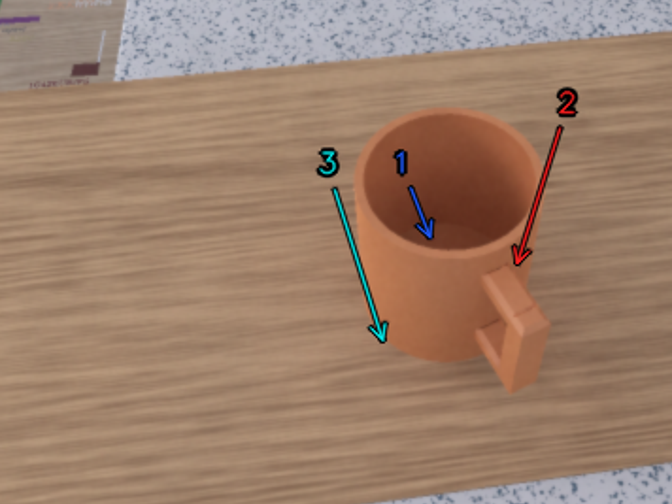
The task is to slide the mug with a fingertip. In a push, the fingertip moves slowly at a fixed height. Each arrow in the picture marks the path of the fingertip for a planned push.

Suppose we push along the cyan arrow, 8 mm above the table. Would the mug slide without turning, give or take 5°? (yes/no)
no
